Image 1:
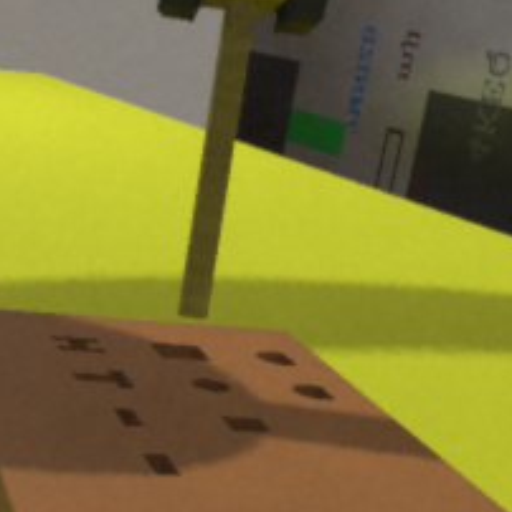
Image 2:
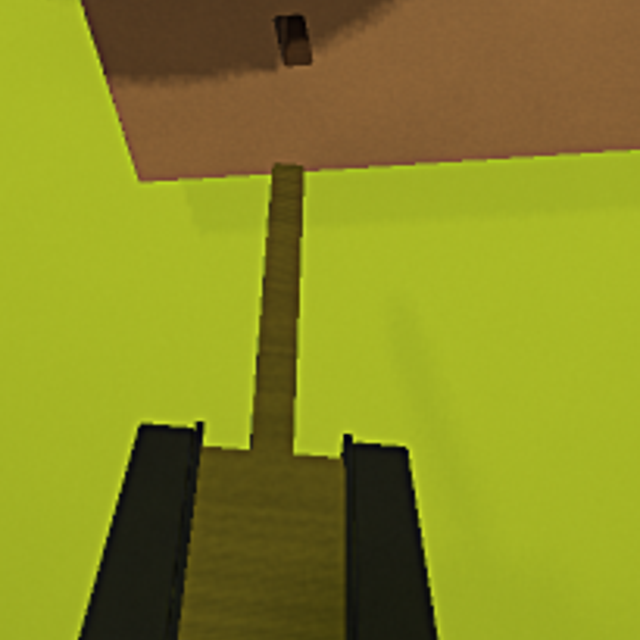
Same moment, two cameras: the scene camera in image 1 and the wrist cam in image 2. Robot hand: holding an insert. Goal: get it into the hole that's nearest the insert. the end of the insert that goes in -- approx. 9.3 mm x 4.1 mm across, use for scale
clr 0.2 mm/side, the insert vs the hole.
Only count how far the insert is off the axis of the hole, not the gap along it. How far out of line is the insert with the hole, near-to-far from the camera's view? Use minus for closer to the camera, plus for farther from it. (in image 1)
-2 mm
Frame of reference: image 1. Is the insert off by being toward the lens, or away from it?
Toward the lens, 2 mm.
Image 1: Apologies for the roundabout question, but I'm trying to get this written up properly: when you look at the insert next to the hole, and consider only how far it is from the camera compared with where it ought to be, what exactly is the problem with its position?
It's too close to the camera
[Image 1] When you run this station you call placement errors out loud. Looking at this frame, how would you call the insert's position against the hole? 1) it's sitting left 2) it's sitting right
2
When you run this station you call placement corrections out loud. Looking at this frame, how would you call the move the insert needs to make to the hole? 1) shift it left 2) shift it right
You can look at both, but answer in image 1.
1
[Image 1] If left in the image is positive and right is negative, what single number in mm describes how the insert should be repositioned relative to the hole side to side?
+1 mm
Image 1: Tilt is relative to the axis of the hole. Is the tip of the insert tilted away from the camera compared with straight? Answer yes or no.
no
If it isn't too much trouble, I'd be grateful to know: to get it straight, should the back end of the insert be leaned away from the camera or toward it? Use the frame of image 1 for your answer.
Toward
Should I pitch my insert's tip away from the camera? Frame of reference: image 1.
Yes.
